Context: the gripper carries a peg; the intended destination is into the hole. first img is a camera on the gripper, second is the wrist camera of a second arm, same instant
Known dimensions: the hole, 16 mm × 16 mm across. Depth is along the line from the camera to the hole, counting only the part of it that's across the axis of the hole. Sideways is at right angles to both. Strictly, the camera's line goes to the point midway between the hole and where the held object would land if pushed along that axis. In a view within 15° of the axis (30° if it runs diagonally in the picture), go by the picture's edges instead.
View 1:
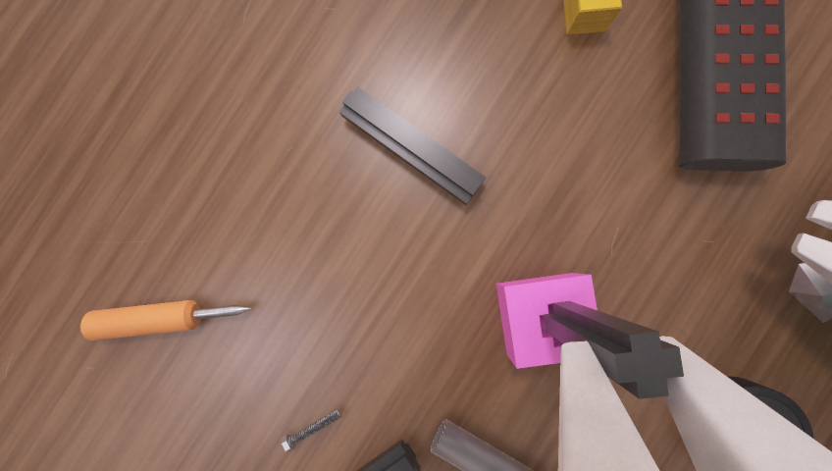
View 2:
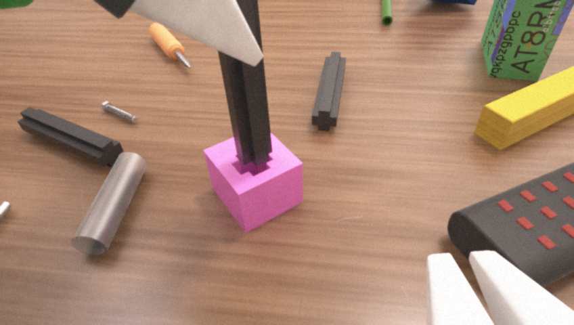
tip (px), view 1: (563, 320)
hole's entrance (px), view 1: (562, 324)
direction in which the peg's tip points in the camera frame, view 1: [0.06, 0.05, 1.00]
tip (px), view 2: (255, 154)
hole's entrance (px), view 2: (252, 161)
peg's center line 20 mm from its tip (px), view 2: (249, 116)
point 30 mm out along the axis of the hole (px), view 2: (244, 104)
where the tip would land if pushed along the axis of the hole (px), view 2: (255, 159)
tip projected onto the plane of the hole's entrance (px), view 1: (561, 319)

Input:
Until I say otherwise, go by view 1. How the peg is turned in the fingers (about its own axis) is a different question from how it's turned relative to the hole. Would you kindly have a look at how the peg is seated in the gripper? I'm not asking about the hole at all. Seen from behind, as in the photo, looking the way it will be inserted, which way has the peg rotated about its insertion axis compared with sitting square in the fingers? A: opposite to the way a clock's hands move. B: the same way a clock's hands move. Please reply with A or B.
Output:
A

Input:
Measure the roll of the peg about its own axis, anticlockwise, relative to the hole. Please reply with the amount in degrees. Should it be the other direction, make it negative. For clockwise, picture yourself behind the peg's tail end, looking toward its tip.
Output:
-1.1

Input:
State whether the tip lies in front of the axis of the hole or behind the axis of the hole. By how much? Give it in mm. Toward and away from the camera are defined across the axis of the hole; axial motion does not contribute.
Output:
1.0 mm in front
